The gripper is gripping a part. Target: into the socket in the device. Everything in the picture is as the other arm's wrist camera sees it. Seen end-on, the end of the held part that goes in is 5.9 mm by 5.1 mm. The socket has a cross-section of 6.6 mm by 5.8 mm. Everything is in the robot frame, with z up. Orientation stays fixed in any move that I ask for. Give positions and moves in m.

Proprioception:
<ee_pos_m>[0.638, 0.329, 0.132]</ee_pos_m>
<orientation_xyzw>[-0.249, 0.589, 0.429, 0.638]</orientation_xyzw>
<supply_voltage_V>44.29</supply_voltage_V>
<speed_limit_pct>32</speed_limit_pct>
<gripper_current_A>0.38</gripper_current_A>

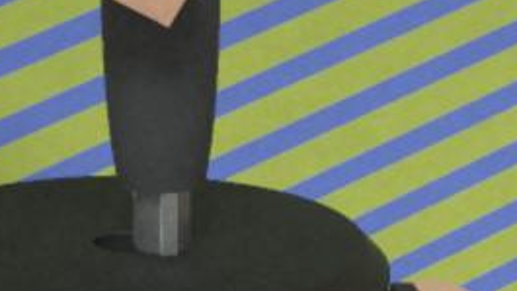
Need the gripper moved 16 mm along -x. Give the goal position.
[0.622, 0.329, 0.132]
